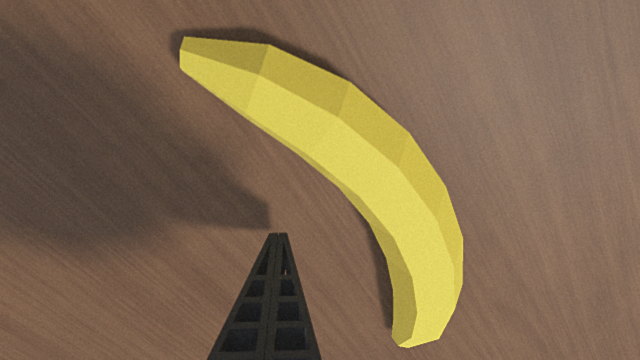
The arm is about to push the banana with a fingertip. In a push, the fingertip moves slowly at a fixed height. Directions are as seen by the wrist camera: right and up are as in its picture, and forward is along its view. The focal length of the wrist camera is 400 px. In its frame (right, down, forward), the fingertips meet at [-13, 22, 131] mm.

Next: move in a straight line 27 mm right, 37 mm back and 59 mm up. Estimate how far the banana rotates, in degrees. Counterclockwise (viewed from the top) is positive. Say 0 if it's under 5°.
-33

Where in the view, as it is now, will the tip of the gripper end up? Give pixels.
[376, 20]

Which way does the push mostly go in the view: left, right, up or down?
up

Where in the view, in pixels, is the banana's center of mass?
[384, 213]
